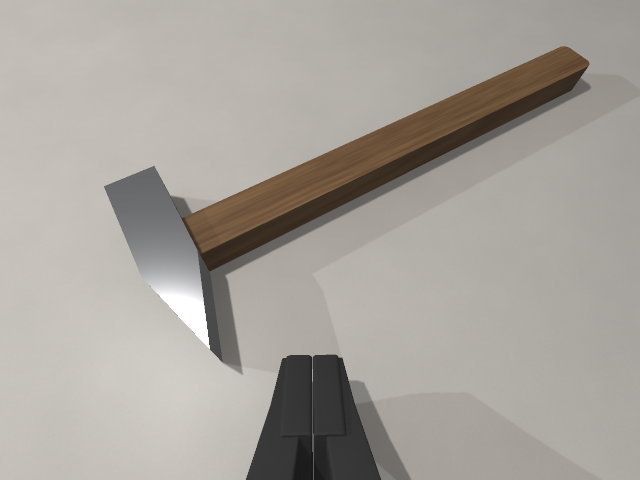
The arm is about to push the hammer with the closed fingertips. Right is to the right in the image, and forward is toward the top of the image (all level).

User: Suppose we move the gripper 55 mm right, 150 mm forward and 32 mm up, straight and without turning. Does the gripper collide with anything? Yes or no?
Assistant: No

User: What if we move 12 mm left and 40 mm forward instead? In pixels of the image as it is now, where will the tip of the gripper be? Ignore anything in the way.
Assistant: (282, 272)

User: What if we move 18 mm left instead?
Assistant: (258, 380)
